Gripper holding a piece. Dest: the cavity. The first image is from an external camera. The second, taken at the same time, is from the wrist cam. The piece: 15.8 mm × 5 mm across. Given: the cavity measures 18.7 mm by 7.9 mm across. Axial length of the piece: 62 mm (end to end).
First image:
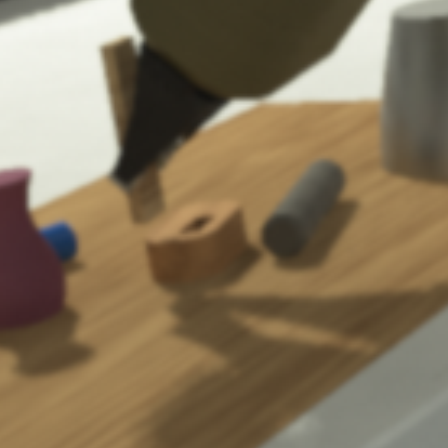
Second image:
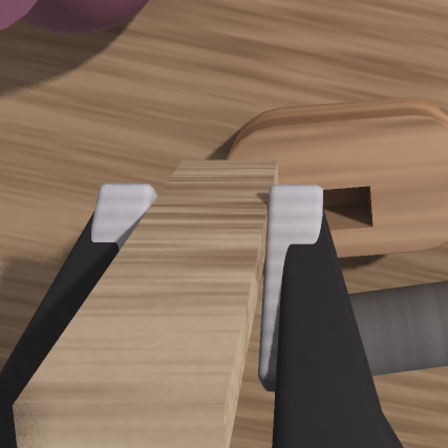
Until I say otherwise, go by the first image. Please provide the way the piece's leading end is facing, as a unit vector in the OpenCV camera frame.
[0.16, 0.98, 0.15]
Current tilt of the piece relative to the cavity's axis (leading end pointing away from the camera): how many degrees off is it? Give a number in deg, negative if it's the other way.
-1
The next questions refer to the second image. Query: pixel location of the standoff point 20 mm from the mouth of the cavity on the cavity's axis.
x=319, y=260
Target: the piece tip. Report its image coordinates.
x=230, y=174
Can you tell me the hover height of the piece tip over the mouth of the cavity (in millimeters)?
8
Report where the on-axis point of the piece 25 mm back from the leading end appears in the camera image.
x=204, y=235
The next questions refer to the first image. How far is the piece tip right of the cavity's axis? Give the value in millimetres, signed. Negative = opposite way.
-15
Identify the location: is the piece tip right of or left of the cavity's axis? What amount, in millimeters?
15 mm left
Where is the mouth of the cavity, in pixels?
x=197, y=224
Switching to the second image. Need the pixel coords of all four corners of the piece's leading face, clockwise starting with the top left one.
x=182, y=159, x=277, y=160, x=277, y=188, x=183, y=188
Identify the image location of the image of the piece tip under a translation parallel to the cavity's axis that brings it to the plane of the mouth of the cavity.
x=236, y=159
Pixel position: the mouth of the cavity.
x=320, y=210
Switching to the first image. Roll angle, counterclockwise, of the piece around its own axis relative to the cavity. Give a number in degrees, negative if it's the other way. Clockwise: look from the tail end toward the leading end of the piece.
-5
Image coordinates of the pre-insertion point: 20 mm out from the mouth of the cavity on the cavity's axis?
x=187, y=168
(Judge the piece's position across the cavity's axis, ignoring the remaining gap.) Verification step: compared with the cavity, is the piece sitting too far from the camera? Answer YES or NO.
NO
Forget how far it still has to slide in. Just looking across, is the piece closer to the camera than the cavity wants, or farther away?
closer
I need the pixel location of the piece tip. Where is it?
x=149, y=217
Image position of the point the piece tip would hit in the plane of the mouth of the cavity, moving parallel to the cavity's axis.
x=153, y=239
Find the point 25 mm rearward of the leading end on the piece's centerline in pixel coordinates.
x=136, y=146
